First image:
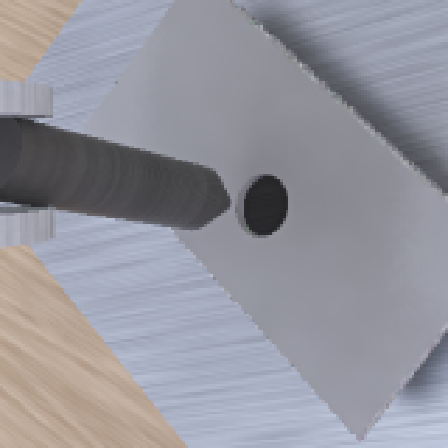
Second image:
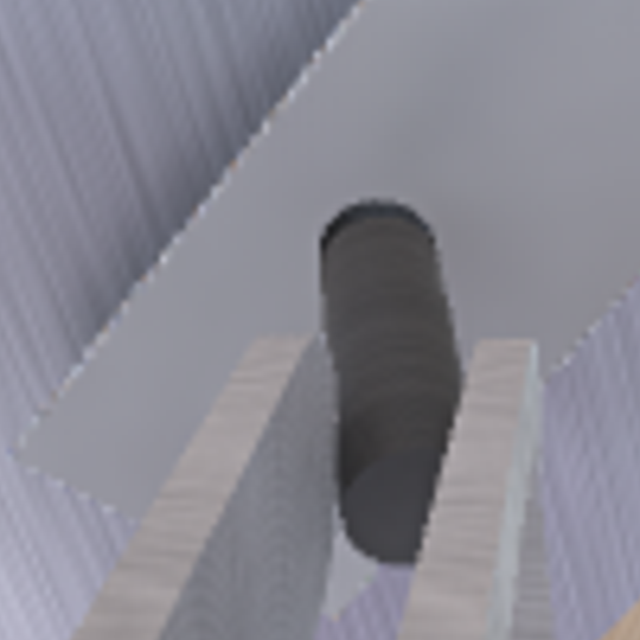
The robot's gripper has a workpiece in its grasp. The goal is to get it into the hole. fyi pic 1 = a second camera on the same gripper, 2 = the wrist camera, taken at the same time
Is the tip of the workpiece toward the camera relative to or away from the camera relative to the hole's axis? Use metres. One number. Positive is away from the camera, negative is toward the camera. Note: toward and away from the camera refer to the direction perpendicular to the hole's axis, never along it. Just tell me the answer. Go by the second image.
-0.004

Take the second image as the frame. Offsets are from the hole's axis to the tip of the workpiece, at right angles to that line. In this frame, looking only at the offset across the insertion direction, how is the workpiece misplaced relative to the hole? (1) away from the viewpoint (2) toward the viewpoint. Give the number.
2

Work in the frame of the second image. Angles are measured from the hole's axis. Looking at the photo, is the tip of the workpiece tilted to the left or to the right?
To the left.

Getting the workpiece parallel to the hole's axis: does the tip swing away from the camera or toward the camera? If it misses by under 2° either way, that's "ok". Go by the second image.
ok
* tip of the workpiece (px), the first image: (224, 203)
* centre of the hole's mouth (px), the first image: (261, 205)
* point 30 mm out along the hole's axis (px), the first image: (94, 194)
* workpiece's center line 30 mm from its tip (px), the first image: (47, 167)
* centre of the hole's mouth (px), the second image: (377, 250)
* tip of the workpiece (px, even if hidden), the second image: (374, 231)
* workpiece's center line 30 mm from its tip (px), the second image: (405, 444)
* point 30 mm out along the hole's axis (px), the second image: (366, 457)
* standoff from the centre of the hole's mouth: 0.004 m
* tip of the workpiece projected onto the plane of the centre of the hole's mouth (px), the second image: (375, 210)
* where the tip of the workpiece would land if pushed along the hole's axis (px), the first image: (241, 204)

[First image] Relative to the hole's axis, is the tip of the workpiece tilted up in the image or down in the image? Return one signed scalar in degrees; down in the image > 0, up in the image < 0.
6

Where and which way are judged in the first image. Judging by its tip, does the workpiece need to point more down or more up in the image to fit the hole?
up
